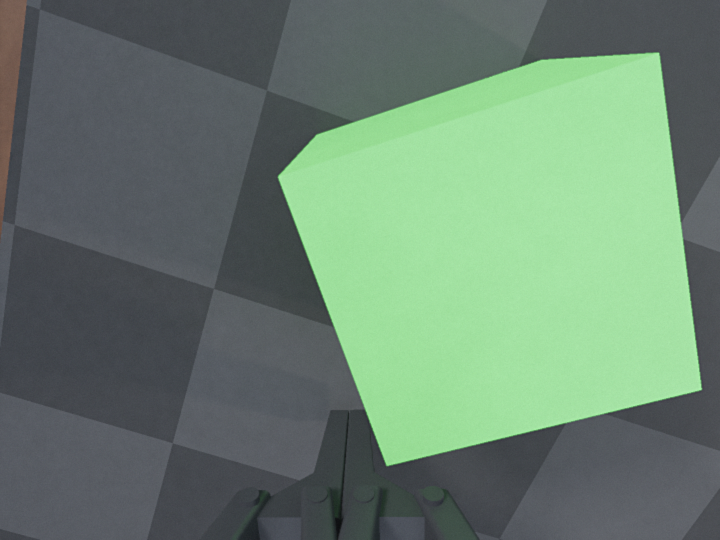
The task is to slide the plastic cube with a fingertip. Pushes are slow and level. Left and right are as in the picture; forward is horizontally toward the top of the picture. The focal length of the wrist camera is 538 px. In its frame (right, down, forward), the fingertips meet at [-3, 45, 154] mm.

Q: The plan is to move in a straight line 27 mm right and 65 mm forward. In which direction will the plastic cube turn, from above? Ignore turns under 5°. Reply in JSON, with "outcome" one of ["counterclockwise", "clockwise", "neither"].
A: {"outcome": "clockwise"}

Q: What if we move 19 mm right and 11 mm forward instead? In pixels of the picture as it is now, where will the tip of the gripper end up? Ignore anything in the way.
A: [419, 398]

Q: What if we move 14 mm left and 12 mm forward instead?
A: [299, 391]
